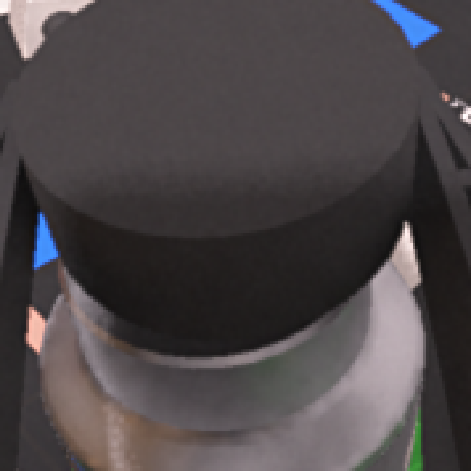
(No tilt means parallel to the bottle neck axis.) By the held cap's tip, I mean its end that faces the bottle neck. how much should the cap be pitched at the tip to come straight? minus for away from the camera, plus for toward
+5.2°

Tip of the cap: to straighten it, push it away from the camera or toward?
Toward

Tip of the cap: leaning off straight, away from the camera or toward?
Away

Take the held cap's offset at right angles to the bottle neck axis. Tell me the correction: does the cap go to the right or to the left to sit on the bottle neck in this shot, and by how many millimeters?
To the left, 3 millimeters
